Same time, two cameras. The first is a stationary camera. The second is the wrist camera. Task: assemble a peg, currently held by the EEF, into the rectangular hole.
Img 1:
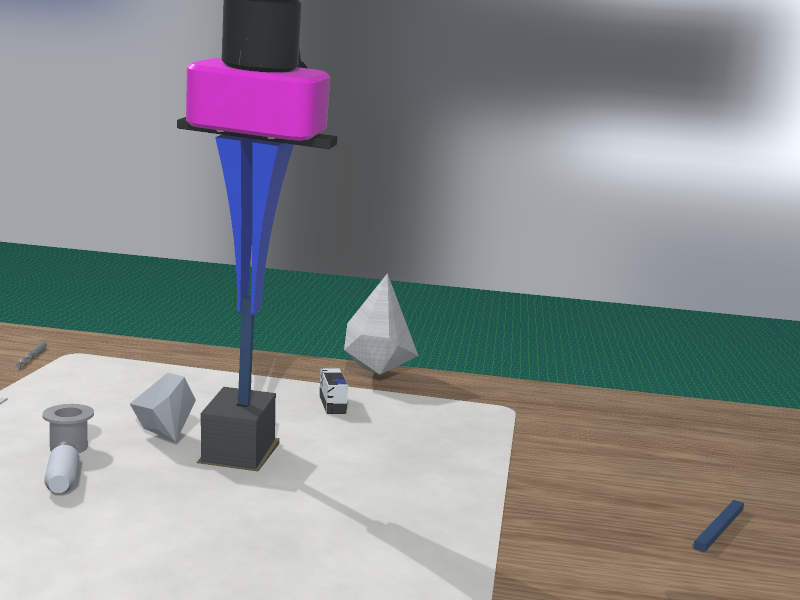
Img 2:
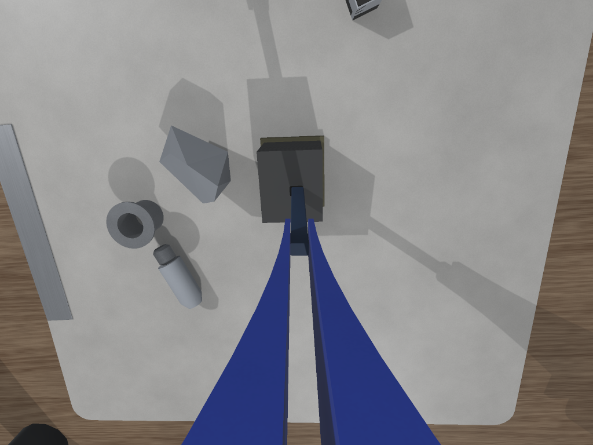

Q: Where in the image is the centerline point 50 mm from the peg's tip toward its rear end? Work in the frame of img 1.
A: x=246, y=339
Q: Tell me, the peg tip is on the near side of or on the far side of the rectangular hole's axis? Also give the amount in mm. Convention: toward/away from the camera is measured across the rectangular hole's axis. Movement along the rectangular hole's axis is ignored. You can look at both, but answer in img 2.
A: Near side, 0.2 mm
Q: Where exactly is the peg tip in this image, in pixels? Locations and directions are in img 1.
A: x=244, y=402
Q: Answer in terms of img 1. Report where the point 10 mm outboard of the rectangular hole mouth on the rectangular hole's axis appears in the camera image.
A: x=243, y=392
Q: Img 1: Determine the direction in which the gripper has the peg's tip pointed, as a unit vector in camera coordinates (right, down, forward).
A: [-0.10, 0.94, 0.34]
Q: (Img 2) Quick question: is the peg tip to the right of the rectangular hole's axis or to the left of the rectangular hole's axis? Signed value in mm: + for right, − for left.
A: 0.8
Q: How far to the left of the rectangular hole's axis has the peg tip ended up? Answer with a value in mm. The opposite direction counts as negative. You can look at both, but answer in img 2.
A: -0.8
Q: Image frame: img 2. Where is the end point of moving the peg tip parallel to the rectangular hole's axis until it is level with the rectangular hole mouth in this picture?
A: x=297, y=190
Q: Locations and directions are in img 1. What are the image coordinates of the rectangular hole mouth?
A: x=242, y=404
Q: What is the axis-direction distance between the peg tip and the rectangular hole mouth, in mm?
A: 1.5 mm
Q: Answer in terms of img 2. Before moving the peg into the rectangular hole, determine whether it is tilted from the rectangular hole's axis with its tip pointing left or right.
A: Left
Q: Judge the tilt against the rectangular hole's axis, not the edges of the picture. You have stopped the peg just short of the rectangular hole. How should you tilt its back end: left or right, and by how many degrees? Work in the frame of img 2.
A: Left, 2°
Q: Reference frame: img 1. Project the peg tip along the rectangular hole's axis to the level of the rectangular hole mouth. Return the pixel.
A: x=244, y=404
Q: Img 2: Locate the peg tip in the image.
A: x=297, y=191
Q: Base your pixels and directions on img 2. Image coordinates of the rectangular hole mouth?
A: x=296, y=191
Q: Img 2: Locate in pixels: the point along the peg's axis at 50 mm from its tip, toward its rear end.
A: x=298, y=221
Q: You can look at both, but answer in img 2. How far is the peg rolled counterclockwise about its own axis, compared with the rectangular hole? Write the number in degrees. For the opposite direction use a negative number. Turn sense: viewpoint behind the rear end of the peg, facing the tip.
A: -2
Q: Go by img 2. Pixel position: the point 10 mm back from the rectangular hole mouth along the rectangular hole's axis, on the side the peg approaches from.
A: x=295, y=195
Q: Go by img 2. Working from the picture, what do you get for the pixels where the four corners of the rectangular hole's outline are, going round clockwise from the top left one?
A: x=289, y=186, x=303, y=185, x=303, y=196, x=289, y=196
